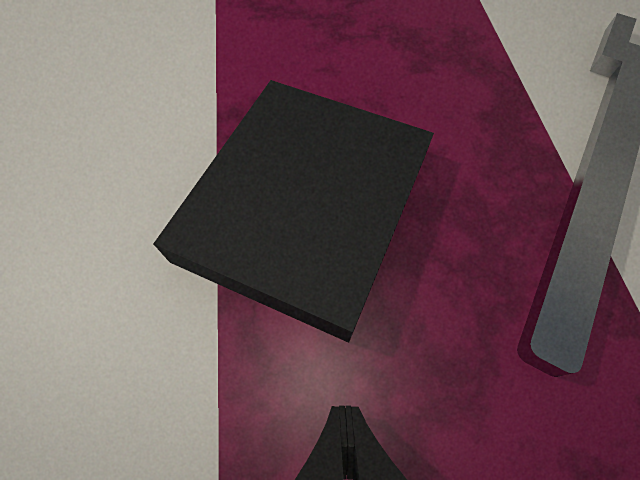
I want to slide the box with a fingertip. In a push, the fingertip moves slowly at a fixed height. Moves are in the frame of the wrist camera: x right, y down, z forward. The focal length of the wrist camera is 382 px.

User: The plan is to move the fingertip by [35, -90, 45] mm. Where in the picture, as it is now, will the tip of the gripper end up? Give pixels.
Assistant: [403, 215]

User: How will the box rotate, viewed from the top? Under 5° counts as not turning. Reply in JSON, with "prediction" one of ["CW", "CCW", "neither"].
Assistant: {"prediction": "neither"}
